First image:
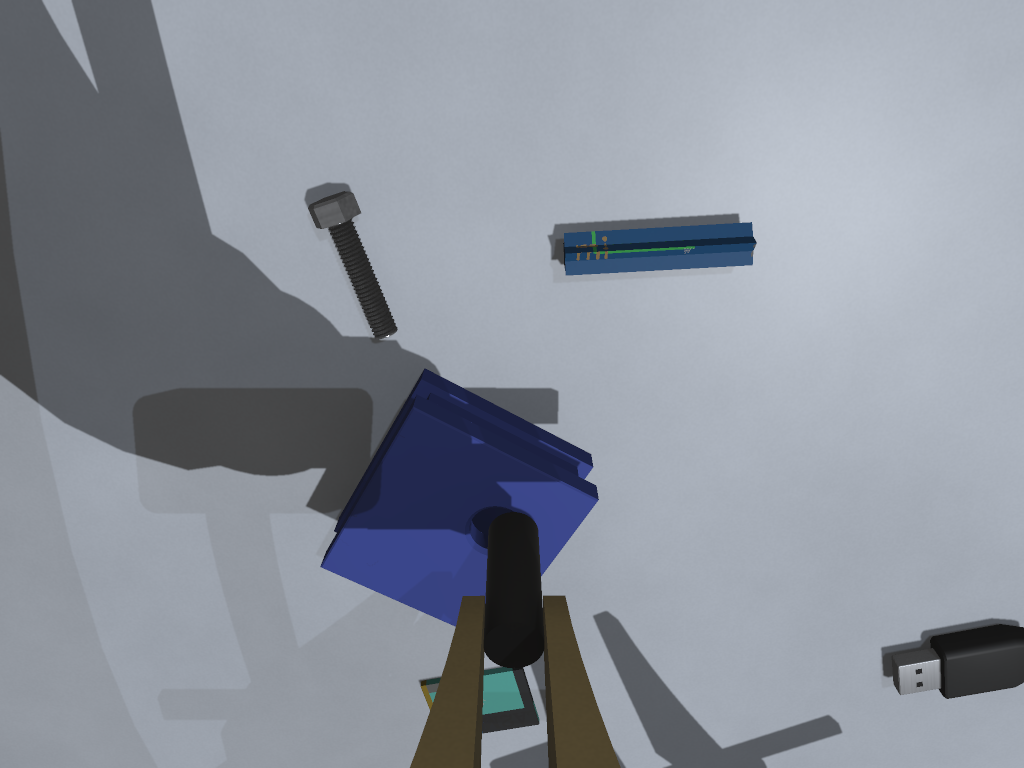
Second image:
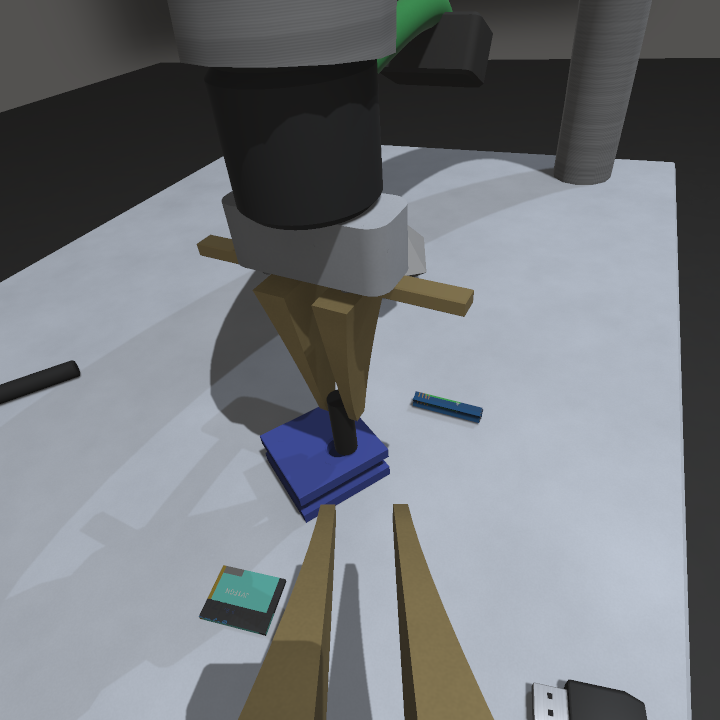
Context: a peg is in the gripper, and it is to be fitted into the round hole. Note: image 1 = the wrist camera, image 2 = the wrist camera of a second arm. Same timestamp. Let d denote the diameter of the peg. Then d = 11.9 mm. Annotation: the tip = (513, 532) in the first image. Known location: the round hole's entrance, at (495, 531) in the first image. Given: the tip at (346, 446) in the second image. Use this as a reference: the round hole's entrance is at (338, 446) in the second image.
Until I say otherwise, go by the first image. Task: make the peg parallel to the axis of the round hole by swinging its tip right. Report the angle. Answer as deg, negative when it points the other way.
+1
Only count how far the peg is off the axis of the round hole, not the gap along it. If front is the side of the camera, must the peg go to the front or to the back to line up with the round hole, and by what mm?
To the back, 1.0 mm.
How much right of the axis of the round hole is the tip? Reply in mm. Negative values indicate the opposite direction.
+4.3
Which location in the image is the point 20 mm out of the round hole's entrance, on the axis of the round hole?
(492, 588)
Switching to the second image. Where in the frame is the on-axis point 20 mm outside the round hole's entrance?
(334, 420)
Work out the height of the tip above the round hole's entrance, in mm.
1.4 mm
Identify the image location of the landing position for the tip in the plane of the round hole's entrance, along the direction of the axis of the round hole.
(346, 447)
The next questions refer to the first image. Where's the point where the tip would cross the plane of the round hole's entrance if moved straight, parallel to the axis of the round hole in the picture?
(513, 529)
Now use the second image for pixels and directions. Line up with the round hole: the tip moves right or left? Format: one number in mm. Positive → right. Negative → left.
-3.9
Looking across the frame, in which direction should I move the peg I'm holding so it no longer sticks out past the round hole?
To the left.
